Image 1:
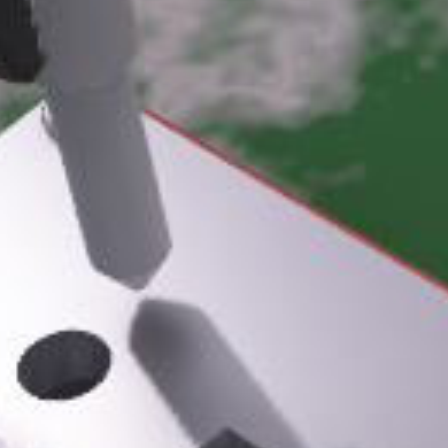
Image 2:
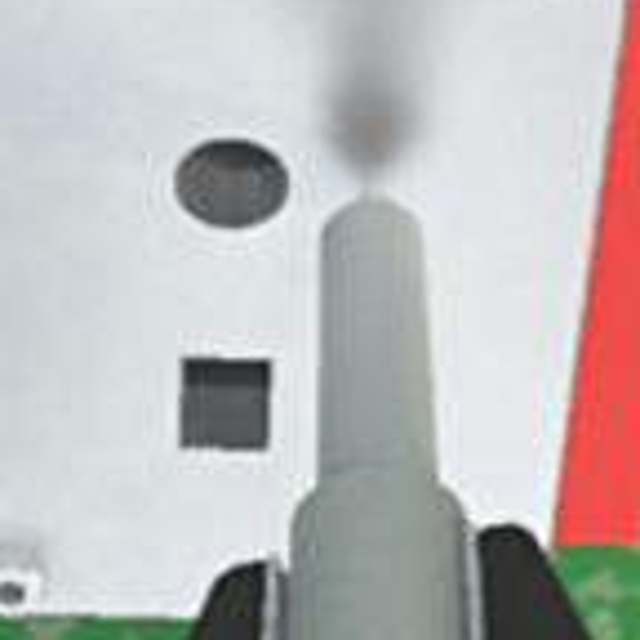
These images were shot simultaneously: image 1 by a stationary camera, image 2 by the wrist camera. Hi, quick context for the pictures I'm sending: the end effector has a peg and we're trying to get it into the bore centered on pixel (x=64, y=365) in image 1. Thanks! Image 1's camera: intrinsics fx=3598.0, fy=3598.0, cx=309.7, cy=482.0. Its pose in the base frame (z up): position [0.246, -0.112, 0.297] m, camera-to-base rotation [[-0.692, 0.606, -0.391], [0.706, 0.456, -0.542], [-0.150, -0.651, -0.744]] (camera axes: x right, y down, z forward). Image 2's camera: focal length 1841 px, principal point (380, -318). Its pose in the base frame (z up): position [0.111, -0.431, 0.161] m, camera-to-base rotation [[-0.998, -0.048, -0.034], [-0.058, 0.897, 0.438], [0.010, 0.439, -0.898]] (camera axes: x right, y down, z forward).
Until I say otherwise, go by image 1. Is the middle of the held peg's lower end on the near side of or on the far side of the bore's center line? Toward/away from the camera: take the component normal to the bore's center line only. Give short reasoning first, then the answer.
Image 1: leading end at (138, 284), bore at (64, 365)
Image 2: leading end at (371, 197), bore at (231, 184)
Let g be the gap along the axis, d the offset away from image 1's camera, and s the offset to the right in image 1
s ≈ 9.4 mm
In image 1 it looks 5.7 mm out along the axis: 0.7 g + 0.71 d - 0.01 s = 5.7
In image 2 it looks 0.2 mm out along the axis: 0.66 g - 0.65 d + 0.37 s = 0.2
Solving: g = 1.6 mm, d = 6.6 mm
So: Far side
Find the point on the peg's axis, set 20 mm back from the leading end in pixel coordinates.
(101, 138)
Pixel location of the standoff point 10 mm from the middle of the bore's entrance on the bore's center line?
(43, 295)
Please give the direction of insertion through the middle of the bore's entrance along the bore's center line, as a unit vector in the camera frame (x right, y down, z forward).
[0.15, 0.65, 0.74]
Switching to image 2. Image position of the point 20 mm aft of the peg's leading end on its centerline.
(375, 390)
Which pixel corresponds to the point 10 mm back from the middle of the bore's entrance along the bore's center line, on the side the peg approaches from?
(223, 273)
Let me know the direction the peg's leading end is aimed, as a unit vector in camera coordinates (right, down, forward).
[-0.02, -0.44, 0.90]
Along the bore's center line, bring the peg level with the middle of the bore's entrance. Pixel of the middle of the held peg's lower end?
(370, 184)
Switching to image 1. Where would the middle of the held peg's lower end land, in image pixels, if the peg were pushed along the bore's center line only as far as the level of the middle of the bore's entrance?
(141, 295)
